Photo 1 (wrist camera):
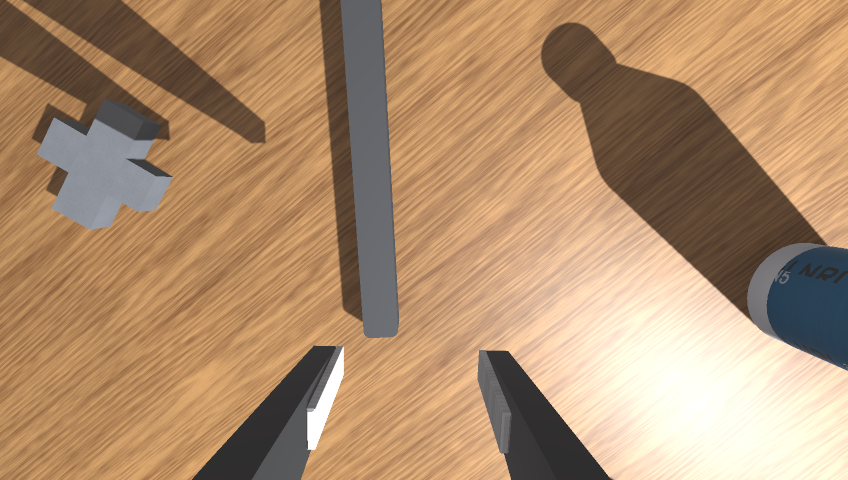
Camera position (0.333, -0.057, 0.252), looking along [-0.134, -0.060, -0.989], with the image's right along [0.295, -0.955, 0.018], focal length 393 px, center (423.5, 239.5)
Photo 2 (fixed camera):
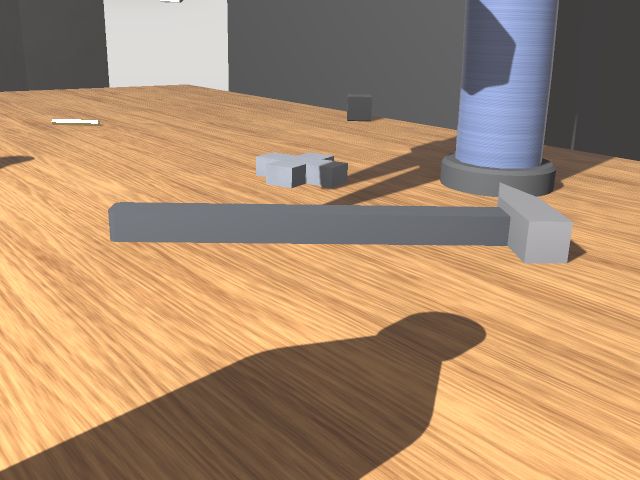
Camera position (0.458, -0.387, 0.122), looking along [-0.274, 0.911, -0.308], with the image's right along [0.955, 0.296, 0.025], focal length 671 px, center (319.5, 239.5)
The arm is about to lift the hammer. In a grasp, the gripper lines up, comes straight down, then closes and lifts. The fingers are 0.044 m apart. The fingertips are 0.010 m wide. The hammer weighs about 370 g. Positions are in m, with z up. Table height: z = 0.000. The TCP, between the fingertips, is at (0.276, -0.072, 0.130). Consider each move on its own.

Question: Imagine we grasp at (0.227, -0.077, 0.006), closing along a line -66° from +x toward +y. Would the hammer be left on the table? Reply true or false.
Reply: true

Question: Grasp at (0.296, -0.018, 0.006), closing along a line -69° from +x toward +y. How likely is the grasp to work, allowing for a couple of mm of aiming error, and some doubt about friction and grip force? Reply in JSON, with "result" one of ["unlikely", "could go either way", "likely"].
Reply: {"result": "unlikely"}

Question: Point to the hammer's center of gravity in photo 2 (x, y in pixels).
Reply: (495, 223)
